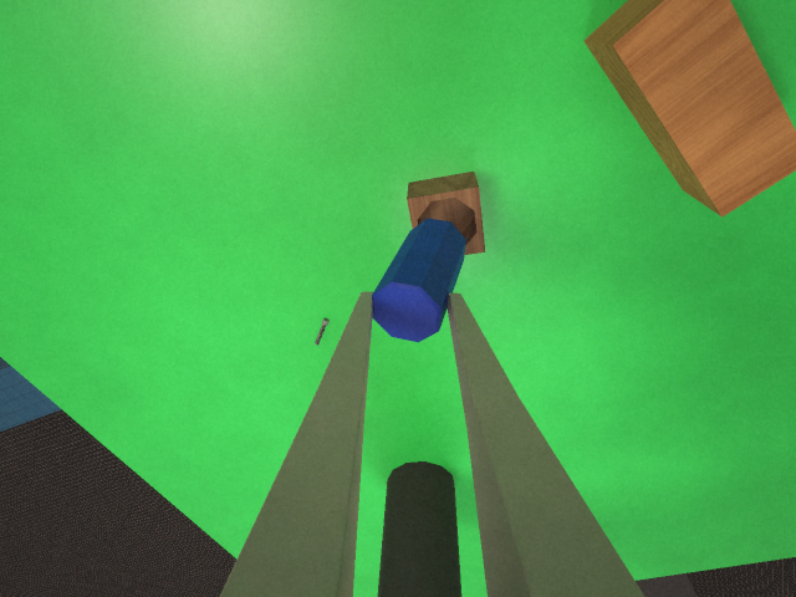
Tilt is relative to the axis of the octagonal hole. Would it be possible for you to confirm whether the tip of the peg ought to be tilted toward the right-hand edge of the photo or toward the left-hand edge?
It ought to be tilted toward the left-hand edge.
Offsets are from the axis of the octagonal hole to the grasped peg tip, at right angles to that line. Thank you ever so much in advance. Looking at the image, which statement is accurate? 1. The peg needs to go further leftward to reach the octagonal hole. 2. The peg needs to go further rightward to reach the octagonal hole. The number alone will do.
2
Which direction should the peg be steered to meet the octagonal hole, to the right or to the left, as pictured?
It should be steered to the right.
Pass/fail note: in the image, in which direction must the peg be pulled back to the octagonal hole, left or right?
Right
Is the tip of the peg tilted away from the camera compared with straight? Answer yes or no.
no
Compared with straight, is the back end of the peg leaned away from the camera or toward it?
Away from the camera
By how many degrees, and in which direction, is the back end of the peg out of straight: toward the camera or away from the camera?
2°, away from the camera
